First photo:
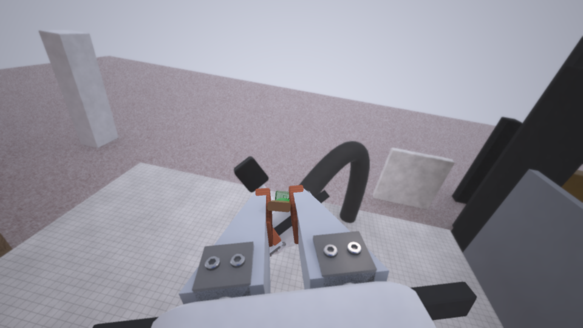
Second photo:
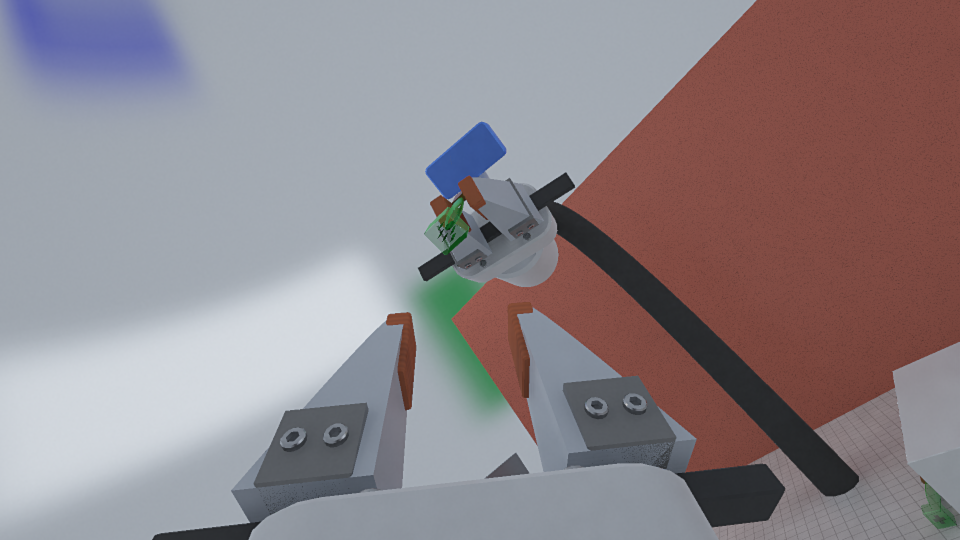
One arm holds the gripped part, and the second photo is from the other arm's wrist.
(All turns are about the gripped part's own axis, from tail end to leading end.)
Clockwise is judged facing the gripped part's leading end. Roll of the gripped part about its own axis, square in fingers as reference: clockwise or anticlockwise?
anticlockwise
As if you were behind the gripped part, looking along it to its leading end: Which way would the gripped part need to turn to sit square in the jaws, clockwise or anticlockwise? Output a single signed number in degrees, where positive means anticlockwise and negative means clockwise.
9.5
